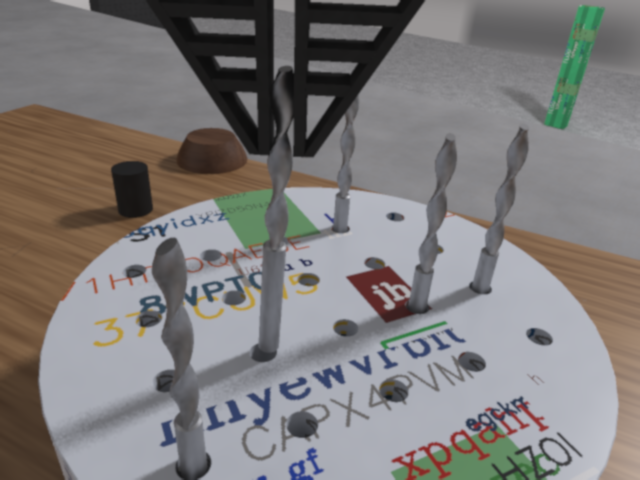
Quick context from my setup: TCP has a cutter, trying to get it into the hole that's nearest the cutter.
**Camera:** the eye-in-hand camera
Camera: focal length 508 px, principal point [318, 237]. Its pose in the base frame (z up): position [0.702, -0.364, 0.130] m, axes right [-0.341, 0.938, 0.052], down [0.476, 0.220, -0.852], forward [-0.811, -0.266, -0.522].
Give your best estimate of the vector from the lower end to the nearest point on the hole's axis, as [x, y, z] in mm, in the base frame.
[0.8, -1.0, 0.0]
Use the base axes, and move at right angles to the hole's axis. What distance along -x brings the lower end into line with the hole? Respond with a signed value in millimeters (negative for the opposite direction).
-0.8
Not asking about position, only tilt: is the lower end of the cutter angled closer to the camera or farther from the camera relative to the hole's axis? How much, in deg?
0 deg
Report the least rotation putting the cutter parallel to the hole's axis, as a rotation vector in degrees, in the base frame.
[2, 1, 0]
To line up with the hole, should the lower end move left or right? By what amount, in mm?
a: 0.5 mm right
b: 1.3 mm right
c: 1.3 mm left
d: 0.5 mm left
c
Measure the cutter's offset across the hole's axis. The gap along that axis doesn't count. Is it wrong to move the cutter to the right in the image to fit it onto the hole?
Yes
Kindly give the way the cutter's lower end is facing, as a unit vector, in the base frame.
[0.01, -0.04, -1.00]
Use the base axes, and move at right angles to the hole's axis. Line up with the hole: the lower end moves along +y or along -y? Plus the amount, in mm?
1.0 mm -y
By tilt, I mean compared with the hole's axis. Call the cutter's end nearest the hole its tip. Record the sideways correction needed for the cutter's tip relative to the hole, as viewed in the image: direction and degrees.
Right, 2°
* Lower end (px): [268, 346]
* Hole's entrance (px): [263, 352]
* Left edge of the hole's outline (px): [249, 352]
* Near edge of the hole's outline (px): [263, 362]
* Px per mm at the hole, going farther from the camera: 3.1
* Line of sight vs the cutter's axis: 46 deg
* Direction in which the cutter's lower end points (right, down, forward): [-0.10, 0.85, 0.52]
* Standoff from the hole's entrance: 1.4 mm
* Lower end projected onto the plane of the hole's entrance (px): [268, 351]
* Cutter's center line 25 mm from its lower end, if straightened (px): [268, 257]
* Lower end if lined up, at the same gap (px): [263, 347]
